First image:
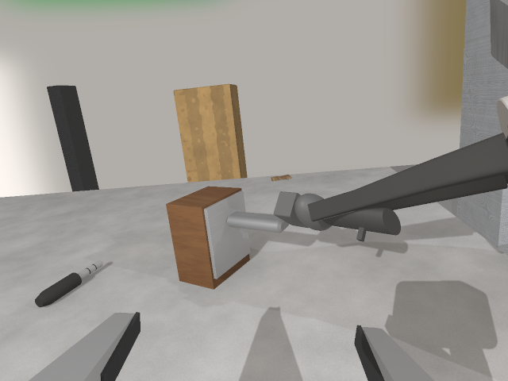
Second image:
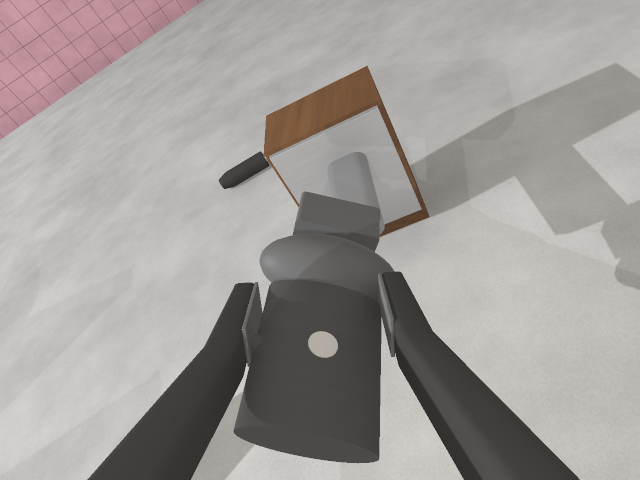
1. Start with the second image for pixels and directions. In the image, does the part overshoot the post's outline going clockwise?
Yes.

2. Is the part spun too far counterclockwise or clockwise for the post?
Clockwise

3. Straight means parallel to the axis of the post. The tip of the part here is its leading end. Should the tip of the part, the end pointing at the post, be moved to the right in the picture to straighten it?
No

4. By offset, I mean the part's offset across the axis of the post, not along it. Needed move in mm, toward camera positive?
-12.2 mm

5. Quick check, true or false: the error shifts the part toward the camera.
True

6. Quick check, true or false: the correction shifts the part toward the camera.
False

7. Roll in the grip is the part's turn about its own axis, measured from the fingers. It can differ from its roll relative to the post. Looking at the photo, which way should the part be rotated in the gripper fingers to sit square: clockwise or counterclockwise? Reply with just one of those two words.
counterclockwise

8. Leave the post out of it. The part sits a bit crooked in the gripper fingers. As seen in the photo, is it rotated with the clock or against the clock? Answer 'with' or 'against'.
with

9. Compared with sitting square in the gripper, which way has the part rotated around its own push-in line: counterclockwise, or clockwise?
It has rotated clockwise, by 16 degrees.

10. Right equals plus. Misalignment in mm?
-7.4 mm

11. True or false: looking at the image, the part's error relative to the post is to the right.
False

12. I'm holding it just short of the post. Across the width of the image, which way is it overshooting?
To the left.
